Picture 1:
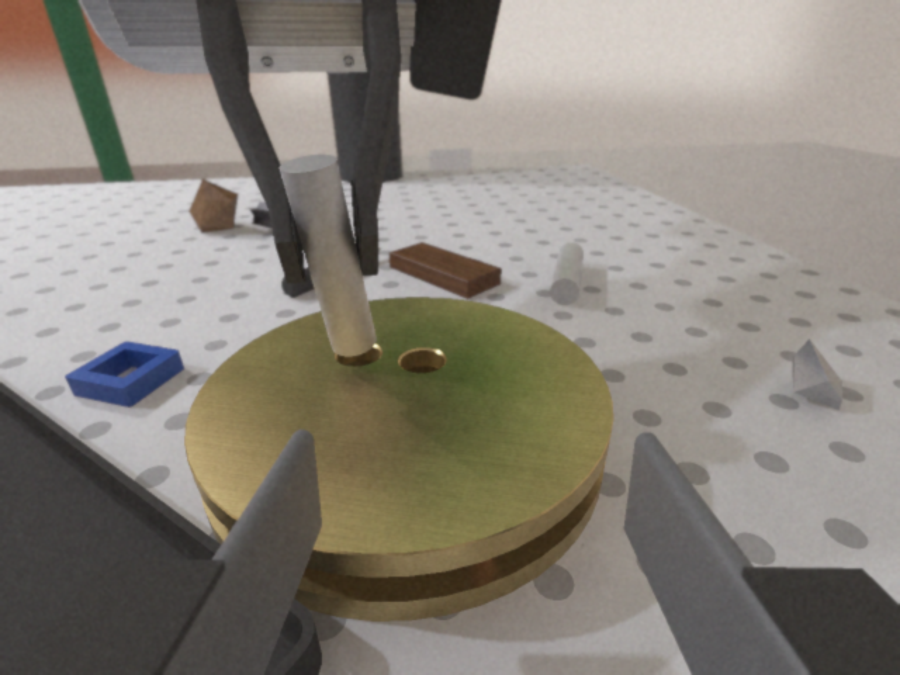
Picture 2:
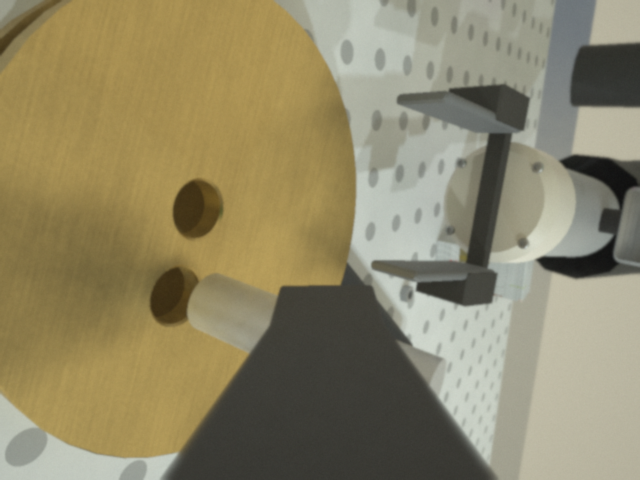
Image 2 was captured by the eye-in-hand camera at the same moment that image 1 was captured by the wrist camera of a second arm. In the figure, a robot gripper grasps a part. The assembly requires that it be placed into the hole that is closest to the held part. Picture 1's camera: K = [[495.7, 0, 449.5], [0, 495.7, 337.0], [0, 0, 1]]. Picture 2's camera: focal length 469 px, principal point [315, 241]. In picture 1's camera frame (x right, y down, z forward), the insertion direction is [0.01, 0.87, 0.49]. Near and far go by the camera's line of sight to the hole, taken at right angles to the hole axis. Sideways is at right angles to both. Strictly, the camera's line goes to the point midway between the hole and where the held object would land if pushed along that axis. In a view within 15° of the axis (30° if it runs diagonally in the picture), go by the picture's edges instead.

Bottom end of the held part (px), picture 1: [354, 342]
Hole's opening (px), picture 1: [358, 353]
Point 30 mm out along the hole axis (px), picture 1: [350, 278]
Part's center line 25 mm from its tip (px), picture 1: [338, 280]
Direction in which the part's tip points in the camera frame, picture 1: [0.09, 0.80, 0.59]
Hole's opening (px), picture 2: [177, 296]
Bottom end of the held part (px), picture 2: [209, 301]
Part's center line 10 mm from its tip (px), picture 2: [237, 313]
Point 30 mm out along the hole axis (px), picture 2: [257, 327]
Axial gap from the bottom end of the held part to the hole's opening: 7.6 mm
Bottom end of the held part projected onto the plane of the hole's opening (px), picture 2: [191, 294]
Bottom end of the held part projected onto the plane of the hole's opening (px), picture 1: [356, 360]
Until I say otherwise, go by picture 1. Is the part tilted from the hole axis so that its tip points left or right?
Right
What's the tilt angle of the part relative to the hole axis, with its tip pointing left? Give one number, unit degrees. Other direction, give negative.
-6
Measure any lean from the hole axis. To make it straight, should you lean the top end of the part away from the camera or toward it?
away
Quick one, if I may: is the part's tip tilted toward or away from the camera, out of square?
Away
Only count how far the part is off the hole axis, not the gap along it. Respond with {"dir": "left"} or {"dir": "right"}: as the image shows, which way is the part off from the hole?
{"dir": "left"}
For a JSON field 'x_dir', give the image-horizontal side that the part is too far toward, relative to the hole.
left
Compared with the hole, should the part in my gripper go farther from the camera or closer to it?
It should go farther from the camera.
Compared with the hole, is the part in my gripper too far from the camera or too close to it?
It's too close to the camera.
